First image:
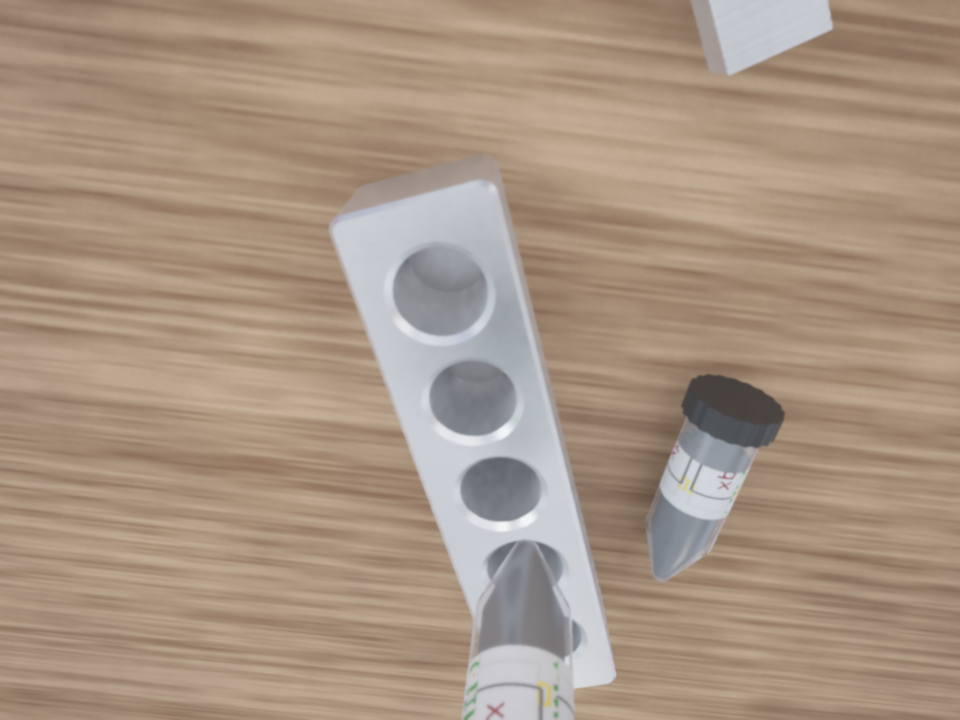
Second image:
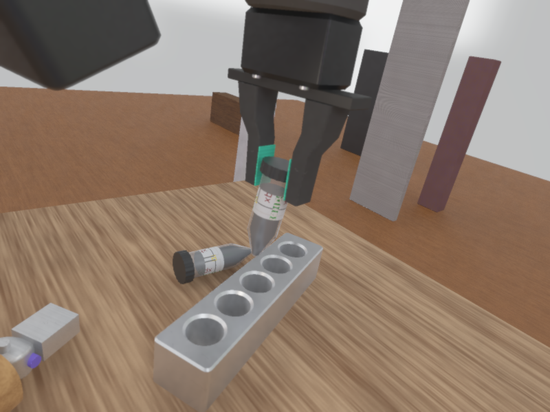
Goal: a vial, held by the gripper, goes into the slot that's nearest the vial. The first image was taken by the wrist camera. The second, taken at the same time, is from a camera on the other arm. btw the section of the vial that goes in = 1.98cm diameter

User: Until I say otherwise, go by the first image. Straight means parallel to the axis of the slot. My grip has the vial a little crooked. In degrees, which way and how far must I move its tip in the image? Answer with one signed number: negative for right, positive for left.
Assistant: 4°

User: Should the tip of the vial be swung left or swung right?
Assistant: It should be swung left.

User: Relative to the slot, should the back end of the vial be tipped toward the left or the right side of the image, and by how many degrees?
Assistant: Toward the right side, 4 degrees

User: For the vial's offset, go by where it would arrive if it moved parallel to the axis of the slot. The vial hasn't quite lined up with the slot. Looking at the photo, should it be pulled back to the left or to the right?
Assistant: It should be pulled back to the left.

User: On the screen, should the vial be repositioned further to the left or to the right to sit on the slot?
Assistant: It should be repositioned further to the left.

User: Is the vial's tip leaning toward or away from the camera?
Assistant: It's leaning toward the camera.

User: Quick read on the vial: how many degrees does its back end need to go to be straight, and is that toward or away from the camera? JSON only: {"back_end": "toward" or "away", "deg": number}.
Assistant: {"back_end": "toward", "deg": 5}

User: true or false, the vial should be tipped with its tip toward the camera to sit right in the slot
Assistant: false
